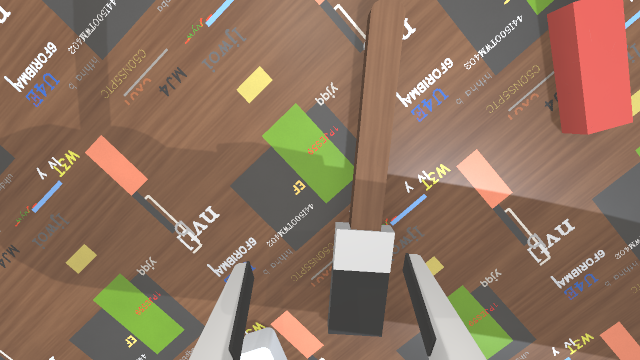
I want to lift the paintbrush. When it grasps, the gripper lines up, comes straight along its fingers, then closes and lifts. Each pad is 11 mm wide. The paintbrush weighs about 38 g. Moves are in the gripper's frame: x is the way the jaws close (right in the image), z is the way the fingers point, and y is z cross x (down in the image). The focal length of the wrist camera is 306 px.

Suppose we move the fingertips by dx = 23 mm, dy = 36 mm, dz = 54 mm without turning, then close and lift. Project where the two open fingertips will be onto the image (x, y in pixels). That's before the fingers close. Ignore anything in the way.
(314, 231) and (413, 226)

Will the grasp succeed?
Yes.

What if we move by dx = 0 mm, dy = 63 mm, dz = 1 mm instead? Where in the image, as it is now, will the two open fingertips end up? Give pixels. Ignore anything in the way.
(274, 344) and (389, 338)

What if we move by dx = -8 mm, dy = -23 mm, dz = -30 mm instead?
(191, 309) and (412, 298)
